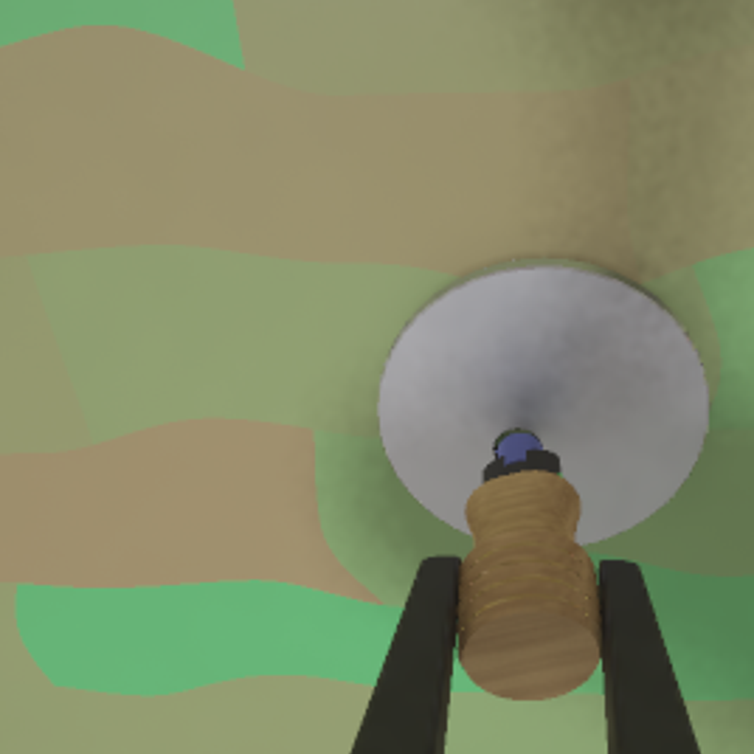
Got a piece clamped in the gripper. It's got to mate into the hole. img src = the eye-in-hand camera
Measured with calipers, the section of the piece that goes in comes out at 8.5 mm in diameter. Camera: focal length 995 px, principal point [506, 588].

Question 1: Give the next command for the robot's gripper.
Swing the piece's rear end 3 degrees left and 3 degrees toward the camera, pivoting on its leading end. Move the piece 3.7 mm away from the camera. Then slide it straight in.
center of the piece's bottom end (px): [520, 450]
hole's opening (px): [517, 449]
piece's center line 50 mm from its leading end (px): [530, 656]
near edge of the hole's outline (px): [518, 430]
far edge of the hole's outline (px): [517, 467]
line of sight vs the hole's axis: 35 degrees
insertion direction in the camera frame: [0.03, -0.68, 0.74]
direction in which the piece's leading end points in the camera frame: [-0.02, -0.71, 0.70]
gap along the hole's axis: 5.8 mm
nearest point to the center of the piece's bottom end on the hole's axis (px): [517, 466]
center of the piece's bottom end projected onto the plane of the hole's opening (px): [520, 433]
